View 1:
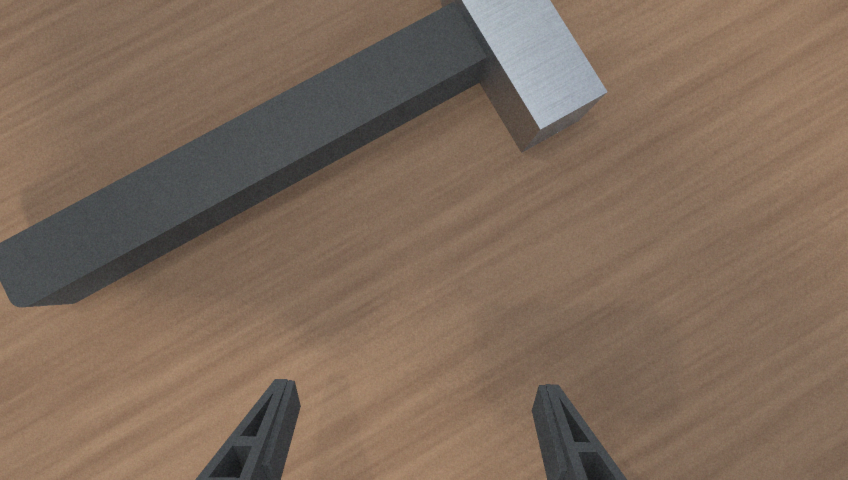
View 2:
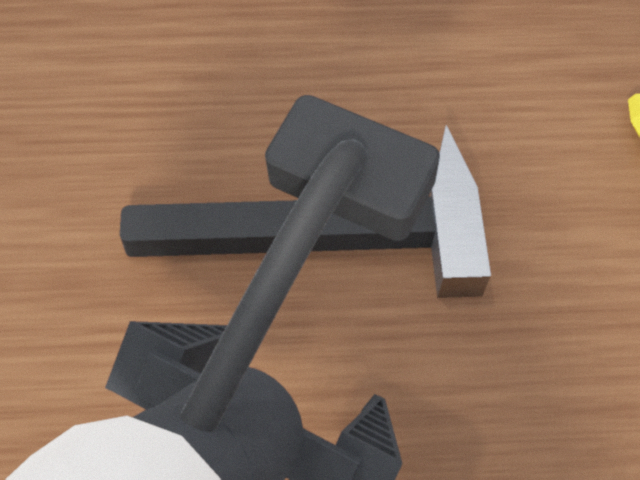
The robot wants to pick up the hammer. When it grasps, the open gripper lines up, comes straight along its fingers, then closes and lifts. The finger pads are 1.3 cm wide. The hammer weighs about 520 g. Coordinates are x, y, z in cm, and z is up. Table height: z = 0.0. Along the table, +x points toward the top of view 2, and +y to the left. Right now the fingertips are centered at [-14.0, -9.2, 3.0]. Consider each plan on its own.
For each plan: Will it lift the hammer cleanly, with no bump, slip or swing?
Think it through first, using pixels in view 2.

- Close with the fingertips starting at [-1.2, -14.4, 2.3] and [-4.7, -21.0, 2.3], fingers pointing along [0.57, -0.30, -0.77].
Open fingertips: [395, 175] and [509, 227]
Their height above the table: 2.3 cm
Way in: clear.
The fingers overlap it by 1.0 cm from their tips.
They meet a corner or a slope.
That's too steep for friction to hold.
Answer: No

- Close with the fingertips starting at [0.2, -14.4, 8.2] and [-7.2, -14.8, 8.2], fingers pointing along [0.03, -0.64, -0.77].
Open fingertips: [404, 96] and [417, 211]
Their height above the table: 8.2 cm
Way in: clear.
Between the pads: nothing. They close 6.7 cm short of it.
Answer: No
